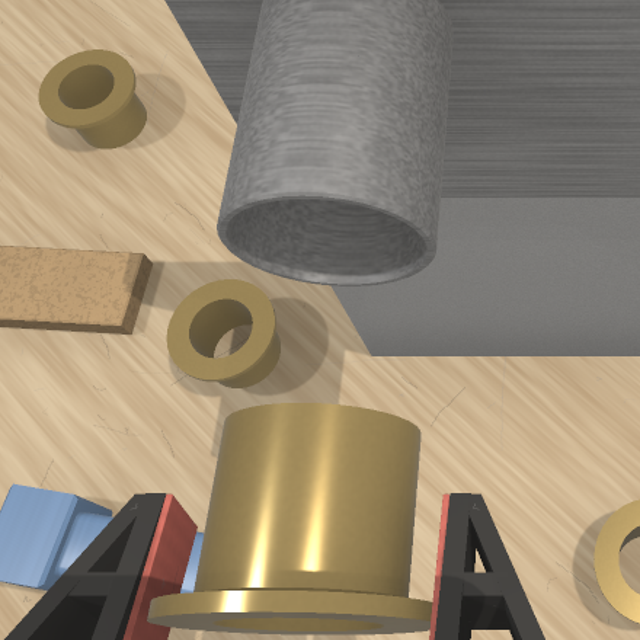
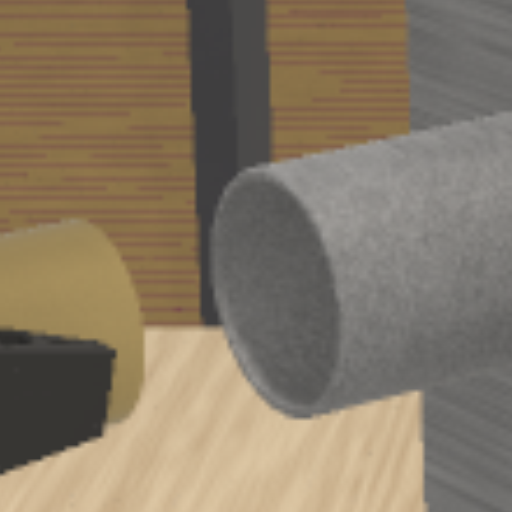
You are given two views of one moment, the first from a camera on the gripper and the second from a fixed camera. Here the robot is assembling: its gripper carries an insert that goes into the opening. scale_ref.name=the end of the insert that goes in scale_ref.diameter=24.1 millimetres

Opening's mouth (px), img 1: x=328, y=245
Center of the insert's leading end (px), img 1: x=324, y=430
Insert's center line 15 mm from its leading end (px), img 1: x=308, y=556
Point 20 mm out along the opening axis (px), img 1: x=309, y=381
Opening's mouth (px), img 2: x=274, y=293
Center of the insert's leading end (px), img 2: x=92, y=321
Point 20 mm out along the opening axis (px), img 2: x=132, y=327
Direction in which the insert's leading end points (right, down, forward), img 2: [0.86, -0.11, 0.51]
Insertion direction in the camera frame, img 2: [0.86, -0.11, 0.51]
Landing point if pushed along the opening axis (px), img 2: x=290, y=275
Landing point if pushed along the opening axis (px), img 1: x=349, y=235
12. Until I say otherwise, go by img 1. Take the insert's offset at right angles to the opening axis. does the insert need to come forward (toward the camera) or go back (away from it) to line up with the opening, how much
back, 4.0 mm
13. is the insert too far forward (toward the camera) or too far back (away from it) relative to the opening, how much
too far forward, 4.0 mm
